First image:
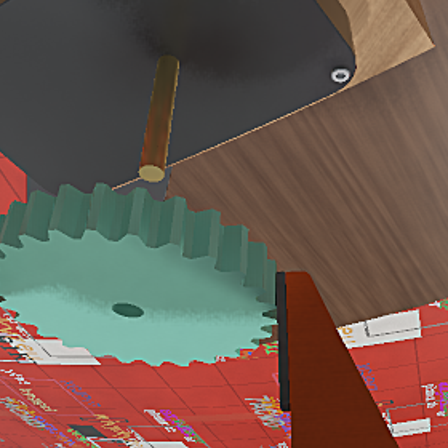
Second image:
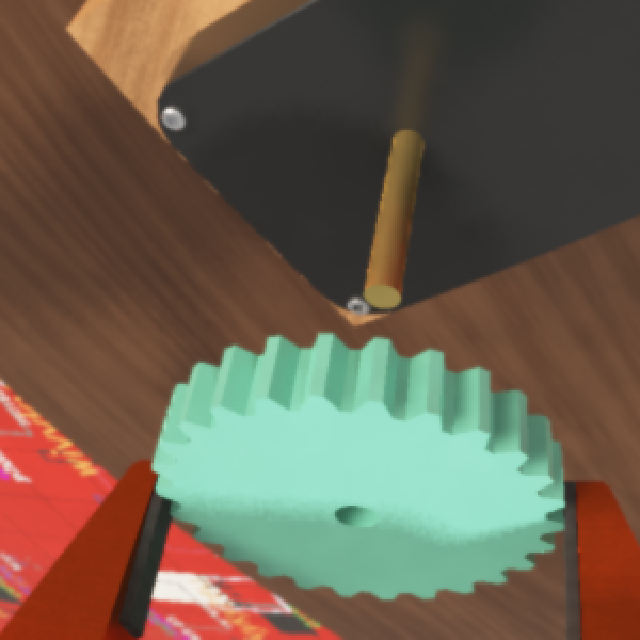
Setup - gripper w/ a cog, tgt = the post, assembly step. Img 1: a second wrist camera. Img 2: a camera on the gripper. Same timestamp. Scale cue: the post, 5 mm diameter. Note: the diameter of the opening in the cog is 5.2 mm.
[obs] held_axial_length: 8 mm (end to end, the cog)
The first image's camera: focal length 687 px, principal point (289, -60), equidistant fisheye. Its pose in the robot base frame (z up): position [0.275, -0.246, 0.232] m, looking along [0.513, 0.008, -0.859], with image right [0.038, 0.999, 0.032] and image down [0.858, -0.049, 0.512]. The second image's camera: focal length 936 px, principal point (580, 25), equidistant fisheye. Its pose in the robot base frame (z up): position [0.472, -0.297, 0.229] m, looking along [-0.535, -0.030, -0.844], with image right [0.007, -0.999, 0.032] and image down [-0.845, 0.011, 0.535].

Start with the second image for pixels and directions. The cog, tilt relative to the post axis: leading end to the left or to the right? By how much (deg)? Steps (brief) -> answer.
Leading end at (362, 459)
10 mm back along its center line: (355, 530)
If it were straight, that would be at (353, 531)
The difference has a component of 2.0 px to the right
At about 8.8 px/mm, that's 2.0 / 8.8 = 0.2 mm
Its tail end leans asin(0.2 / 10) = 1° that way, so its leading end points to the left
So: Left, 1°
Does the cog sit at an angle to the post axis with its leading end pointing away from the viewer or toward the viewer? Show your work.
If it were straight, the cog would be seen about 60° from end-on
It's seen about 58° from end-on
Its tail end leans 60 - 58 = 2° toward the viewer, so its leading end points away from the viewer
So: Away
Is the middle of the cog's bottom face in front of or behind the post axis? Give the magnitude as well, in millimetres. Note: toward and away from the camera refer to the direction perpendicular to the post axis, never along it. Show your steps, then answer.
The second image: leading end at (362, 459), post at (382, 296)
The first image: leading end at (134, 268), post at (151, 173)
Let g be the gap along the axis, d the offset away from the second image's camera, and s the offset to the right in the second image
s ≈ 0.6 mm
In the second image it looks 20.4 mm out along the axis: 0.76 g + 0.65 d = 20.4
In the first image it looks 16.7 mm out along the axis: 0.78 g - 0.63 d + 0.02 s = 16.7
Solving: g = 24.0 mm, d = 3.3 mm
So: Behind, 3.3 mm
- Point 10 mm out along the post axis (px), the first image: (145, 214)
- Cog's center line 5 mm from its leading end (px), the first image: (130, 294)
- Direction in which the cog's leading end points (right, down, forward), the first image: [0.00, -0.54, 0.84]
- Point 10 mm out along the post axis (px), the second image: (373, 354)
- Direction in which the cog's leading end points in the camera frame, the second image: [-0.06, -0.51, 0.86]
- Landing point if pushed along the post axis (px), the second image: (384, 311)
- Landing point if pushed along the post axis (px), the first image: (149, 163)
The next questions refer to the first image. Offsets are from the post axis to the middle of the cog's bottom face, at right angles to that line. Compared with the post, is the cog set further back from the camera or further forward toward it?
Further forward
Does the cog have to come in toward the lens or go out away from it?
out
